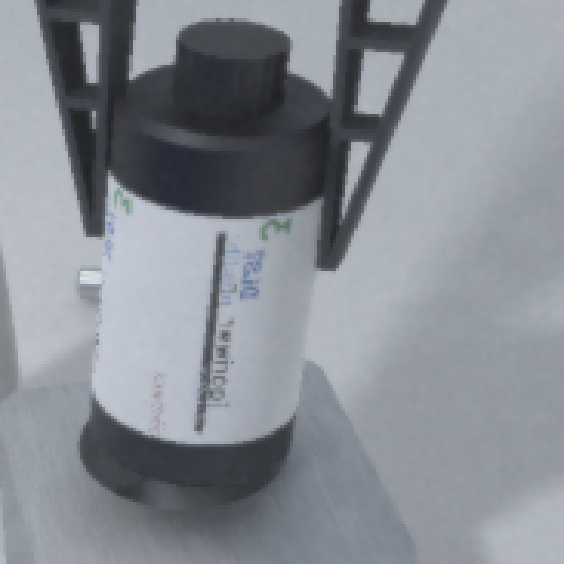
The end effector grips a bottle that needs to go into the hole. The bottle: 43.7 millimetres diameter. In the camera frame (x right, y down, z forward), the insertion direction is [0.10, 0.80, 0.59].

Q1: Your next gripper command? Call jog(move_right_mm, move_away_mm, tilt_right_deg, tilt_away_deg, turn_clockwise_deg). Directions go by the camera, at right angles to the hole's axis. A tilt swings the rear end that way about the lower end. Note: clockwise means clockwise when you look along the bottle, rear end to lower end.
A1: jog(-1.4, 0.4, -5, -5, 0)
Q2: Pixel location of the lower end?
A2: [189, 436]
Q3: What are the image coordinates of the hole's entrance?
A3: [182, 444]
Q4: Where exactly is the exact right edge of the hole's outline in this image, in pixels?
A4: [288, 445]
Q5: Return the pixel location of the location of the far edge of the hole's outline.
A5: [183, 384]
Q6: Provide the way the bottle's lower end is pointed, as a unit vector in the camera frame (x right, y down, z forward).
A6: [0.00, 0.84, 0.54]
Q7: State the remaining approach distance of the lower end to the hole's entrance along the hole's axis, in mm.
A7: 2.6 mm
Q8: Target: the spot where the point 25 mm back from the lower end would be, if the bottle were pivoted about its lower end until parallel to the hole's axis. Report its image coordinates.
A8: [190, 341]
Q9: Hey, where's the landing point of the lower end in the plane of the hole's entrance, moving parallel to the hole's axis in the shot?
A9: [188, 445]
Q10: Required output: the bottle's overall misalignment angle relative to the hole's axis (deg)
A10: 7
